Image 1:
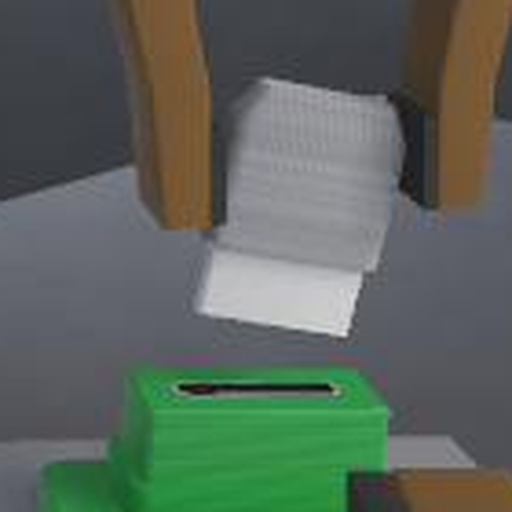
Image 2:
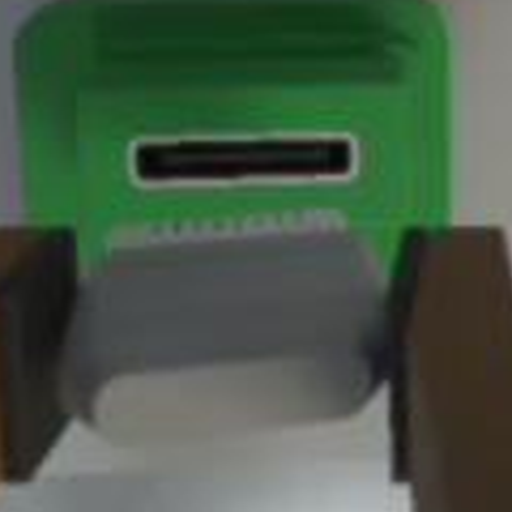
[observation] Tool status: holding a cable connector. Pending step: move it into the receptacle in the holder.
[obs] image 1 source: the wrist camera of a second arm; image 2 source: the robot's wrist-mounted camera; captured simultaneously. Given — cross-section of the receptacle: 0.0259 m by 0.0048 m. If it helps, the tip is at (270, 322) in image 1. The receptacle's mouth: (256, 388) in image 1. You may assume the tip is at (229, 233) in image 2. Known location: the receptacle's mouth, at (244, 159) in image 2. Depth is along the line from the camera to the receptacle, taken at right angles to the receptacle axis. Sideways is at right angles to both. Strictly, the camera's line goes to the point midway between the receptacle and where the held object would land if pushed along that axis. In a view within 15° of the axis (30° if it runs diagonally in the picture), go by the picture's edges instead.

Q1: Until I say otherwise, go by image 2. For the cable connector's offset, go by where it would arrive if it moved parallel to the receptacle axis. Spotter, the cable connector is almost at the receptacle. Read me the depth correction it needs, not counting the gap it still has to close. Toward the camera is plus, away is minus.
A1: +4 mm

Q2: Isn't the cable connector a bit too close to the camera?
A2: No

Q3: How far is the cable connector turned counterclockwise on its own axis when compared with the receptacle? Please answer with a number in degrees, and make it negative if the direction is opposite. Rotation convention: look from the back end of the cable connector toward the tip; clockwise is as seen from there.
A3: 0

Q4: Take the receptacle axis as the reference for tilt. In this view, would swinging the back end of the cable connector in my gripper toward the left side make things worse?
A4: No

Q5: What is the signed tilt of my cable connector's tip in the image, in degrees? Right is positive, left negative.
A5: -8°

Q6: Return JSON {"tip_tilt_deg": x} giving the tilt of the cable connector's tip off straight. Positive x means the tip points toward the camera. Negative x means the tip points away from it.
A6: {"tip_tilt_deg": -4}

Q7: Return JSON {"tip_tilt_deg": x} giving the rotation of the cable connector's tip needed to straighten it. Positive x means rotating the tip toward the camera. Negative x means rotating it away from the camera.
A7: {"tip_tilt_deg": 4}
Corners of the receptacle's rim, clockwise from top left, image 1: (175, 383), (328, 382), (337, 393), (182, 394)
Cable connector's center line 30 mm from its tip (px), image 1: (315, 141)
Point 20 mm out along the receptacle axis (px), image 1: (267, 270)
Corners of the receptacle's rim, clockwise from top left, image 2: (134, 142), (351, 137), (352, 174), (136, 181)
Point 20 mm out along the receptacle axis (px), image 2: (219, 218)
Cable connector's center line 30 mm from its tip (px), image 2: (234, 355)
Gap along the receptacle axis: 1.3 cm
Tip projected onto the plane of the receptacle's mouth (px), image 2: (244, 194)
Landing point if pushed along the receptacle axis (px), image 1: (263, 398)

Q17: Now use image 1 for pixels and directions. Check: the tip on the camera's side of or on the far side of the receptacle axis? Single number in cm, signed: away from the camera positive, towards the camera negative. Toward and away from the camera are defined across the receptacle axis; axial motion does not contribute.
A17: -0.4

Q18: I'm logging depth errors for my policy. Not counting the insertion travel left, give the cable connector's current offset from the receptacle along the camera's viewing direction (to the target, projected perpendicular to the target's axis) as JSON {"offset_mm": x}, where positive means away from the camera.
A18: {"offset_mm": -4}
